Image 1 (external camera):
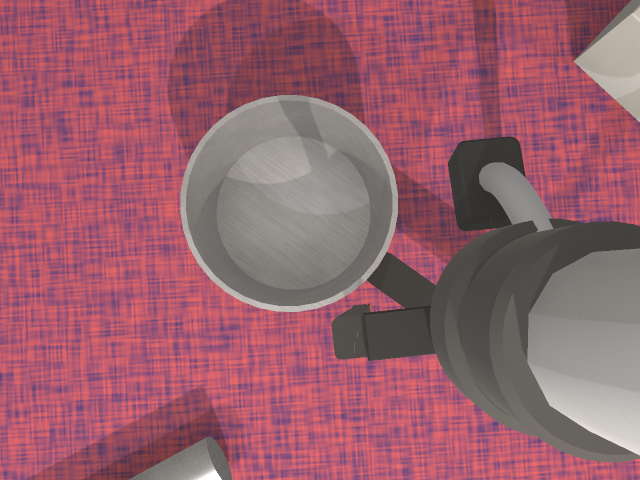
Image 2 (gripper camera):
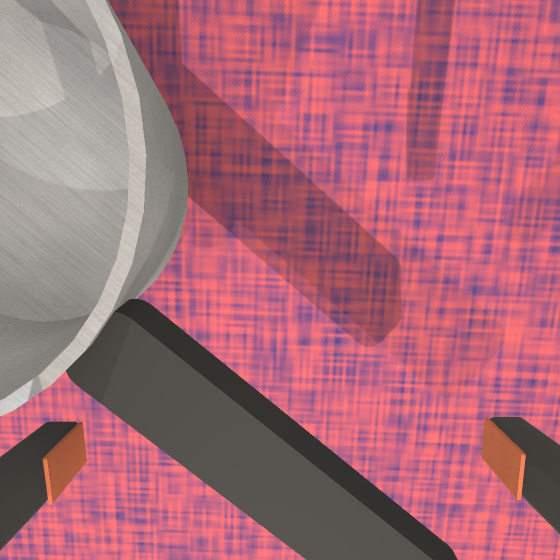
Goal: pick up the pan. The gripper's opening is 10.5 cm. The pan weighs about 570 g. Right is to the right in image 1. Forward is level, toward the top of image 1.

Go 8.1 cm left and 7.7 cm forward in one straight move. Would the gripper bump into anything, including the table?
Yes.
